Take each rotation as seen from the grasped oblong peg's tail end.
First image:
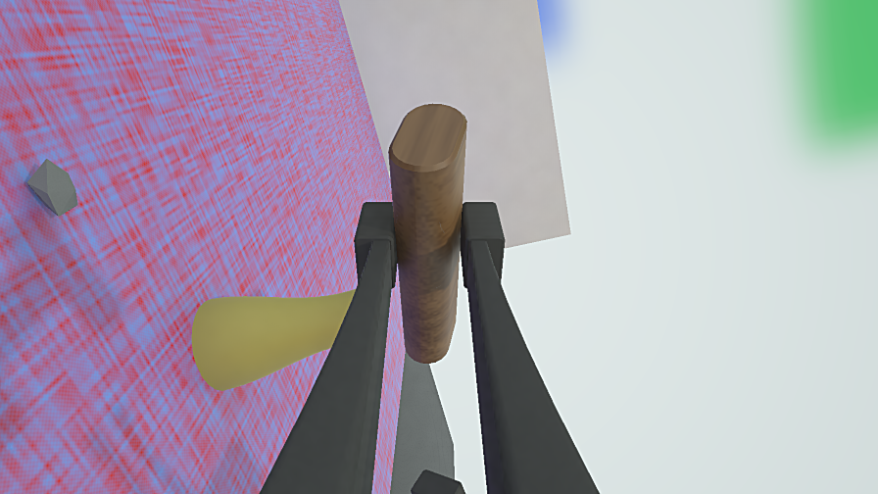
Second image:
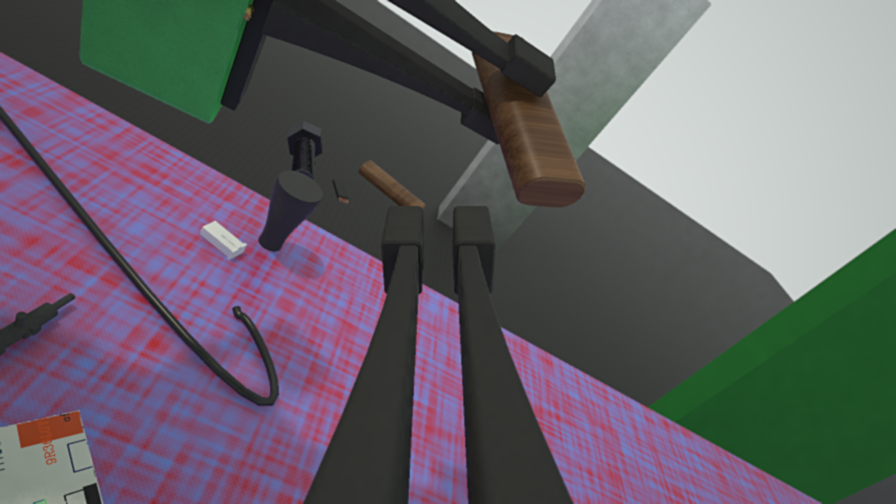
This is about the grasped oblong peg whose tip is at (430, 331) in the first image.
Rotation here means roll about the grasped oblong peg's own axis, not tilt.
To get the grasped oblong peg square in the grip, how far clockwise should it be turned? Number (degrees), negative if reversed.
-14
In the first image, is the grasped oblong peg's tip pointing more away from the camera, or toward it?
Away
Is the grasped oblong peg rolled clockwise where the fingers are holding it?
Yes
